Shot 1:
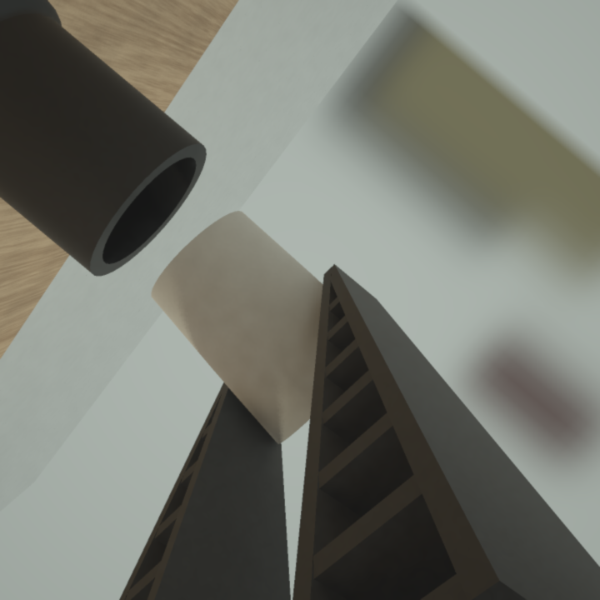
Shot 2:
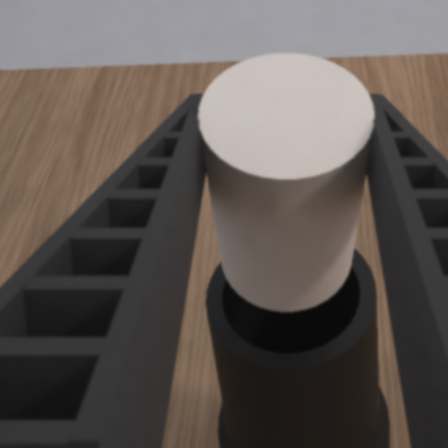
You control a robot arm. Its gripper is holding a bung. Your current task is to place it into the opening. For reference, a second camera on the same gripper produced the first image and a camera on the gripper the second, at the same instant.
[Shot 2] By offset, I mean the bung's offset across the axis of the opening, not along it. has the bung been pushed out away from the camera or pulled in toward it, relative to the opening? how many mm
pulled in toward the camera, 2 mm
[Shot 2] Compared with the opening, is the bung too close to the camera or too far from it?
Too close
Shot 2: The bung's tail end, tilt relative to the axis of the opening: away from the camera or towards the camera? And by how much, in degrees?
6 degrees towards
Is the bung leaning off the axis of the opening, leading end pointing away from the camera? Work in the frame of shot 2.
Yes
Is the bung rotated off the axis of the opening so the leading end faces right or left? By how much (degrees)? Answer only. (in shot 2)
3 degrees left
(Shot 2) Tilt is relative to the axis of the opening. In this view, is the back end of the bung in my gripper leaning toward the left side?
No
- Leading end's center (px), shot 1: (198, 255)
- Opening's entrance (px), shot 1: (151, 211)
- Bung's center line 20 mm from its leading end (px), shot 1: (267, 326)
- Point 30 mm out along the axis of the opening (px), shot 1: (263, 305)
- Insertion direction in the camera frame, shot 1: [-0.77, -0.64, -0.01]
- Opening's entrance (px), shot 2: (290, 292)
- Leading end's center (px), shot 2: (286, 252)
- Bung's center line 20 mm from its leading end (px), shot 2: (286, 183)
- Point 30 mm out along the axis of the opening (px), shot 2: (280, 182)
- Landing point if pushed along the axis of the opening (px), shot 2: (290, 299)
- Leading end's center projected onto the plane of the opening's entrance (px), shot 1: (147, 212)
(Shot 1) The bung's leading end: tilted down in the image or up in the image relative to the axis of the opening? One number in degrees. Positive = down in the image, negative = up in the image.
-6
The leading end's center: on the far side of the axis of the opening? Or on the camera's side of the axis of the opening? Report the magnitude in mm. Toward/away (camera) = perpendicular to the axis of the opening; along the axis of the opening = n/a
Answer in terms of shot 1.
2 mm to the camera's side
